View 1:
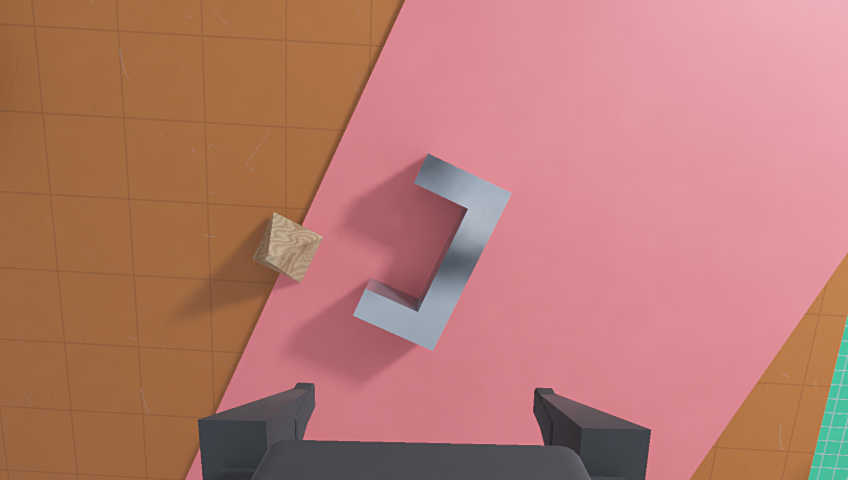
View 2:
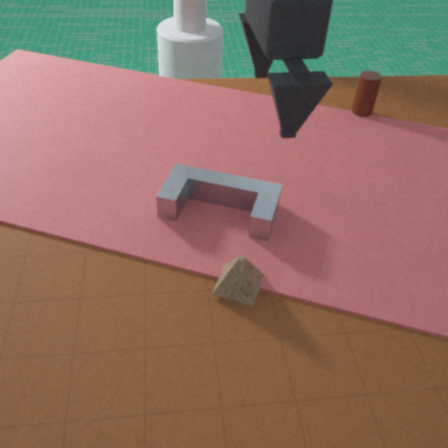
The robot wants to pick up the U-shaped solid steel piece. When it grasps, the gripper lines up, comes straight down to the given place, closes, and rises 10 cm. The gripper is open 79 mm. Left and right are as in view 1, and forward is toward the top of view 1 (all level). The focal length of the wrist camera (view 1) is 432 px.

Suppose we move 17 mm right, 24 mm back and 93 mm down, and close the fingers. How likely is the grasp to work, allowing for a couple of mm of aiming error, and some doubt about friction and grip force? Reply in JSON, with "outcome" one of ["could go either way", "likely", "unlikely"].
{"outcome": "unlikely"}
